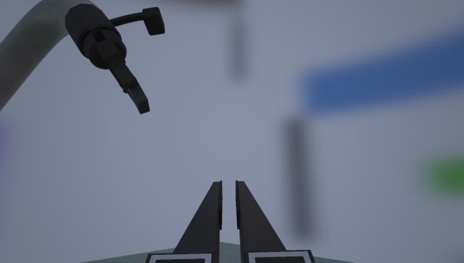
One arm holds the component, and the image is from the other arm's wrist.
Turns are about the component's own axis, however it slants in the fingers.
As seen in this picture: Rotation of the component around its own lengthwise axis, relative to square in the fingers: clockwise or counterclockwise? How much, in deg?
Clockwise, 10°
